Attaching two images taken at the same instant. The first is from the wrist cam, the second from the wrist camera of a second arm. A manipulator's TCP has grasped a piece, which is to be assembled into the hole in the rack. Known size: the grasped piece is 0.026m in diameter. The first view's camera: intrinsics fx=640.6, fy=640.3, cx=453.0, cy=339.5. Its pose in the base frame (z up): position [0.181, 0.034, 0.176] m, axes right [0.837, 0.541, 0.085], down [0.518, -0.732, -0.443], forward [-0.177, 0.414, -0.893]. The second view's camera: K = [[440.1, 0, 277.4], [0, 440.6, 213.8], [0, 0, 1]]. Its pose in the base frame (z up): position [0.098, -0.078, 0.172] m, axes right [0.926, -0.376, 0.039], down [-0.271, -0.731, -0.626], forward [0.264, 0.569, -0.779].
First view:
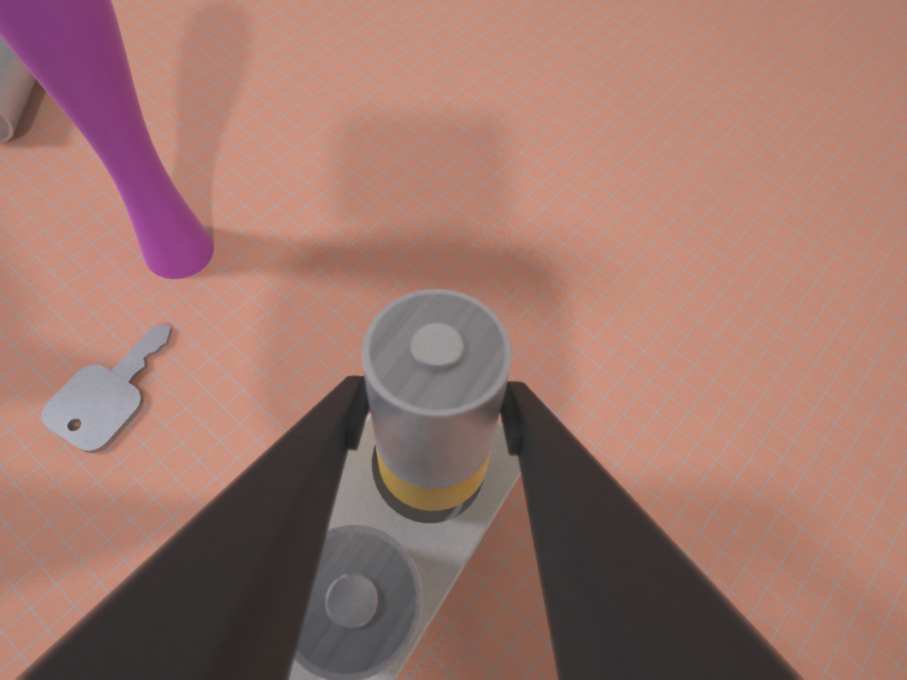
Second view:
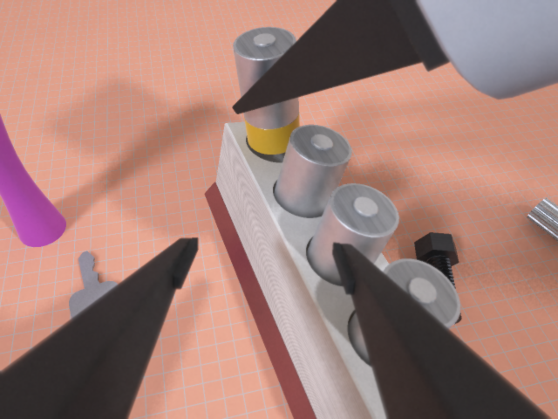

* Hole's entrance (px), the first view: (429, 463)
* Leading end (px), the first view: (433, 457)
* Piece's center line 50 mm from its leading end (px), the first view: (437, 348)
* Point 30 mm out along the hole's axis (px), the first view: (460, 439)
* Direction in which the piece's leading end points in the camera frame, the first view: [-0.04, 0.53, 0.84]
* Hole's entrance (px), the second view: (273, 143)
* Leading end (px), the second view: (273, 137)
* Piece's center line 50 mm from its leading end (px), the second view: (264, 41)
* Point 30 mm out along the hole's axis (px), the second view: (287, 91)
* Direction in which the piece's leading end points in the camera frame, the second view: [0.07, 0.64, 0.76]
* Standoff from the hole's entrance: 3.6 mm
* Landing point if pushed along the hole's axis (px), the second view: (272, 142)
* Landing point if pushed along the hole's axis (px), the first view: (430, 460)
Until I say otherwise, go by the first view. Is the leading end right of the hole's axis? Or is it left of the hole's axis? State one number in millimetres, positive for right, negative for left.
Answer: 0.1
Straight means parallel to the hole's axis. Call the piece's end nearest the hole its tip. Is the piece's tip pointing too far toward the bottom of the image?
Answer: Yes
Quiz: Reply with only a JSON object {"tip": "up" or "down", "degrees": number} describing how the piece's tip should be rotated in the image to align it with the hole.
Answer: {"tip": "up", "degrees": 12}
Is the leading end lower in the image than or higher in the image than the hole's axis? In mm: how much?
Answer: Higher, 0.8 mm
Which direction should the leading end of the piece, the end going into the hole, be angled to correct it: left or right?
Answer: left
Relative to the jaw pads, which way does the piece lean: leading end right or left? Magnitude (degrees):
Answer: 0°
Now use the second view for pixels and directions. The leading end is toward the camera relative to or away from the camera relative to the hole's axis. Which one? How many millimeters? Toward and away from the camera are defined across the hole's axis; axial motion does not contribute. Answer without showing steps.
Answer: Away, 0.4 mm
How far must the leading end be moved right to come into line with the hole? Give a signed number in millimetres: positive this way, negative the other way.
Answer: 0.7
